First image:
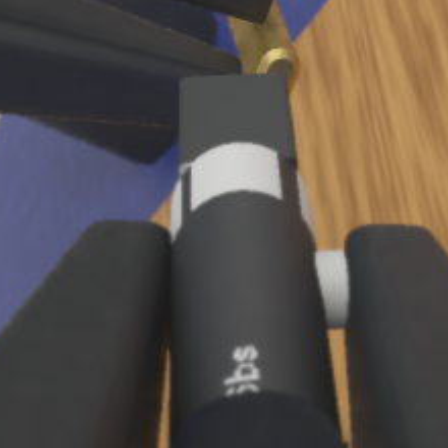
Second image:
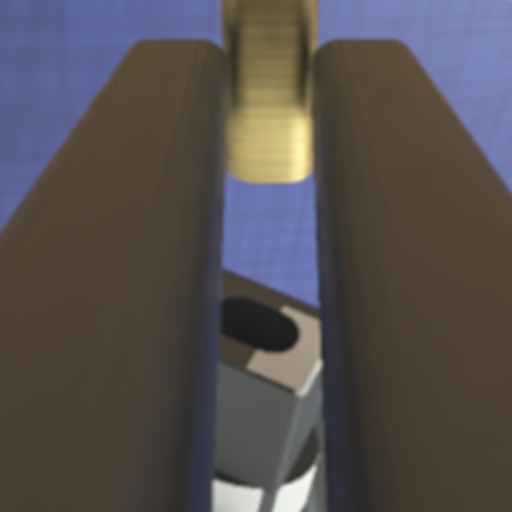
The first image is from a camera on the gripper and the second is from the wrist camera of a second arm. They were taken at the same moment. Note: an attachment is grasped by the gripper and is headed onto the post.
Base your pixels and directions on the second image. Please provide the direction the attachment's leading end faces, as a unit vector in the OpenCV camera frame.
[0.16, -0.78, -0.60]
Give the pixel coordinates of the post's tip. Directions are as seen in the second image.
[269, 170]
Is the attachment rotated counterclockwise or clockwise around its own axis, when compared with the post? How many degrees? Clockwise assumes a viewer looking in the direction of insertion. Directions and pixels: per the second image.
counterclockwise, 23.0°
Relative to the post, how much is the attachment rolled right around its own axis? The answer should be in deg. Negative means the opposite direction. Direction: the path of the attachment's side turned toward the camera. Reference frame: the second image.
-23.0
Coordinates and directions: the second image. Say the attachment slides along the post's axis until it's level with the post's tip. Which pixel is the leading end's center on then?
[254, 220]
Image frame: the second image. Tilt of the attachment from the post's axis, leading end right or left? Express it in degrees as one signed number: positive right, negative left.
+9.0
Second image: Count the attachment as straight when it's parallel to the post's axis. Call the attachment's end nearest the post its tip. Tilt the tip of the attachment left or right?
Left
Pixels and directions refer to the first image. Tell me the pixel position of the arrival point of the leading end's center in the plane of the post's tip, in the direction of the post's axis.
[222, 77]
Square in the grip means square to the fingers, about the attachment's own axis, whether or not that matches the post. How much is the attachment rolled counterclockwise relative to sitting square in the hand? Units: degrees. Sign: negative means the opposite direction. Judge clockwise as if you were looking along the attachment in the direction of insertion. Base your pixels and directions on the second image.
+2.3
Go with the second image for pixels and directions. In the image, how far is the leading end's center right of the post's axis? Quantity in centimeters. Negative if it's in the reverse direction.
-0.1
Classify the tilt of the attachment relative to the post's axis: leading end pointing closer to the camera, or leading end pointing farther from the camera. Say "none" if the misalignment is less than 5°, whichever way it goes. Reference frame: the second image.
none
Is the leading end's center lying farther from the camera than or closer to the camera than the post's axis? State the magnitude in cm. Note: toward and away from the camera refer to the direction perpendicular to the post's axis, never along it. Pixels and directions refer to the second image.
closer, 0.5 cm
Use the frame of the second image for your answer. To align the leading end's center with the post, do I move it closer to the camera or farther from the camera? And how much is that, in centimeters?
farther, 0.5 cm
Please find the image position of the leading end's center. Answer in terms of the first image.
[235, 129]
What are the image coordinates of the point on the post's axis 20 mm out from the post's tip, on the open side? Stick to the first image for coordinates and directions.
[311, 184]
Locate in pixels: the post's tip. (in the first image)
[276, 82]
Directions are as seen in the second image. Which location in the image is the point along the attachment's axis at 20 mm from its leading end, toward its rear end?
[221, 481]
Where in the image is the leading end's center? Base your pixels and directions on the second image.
[256, 324]
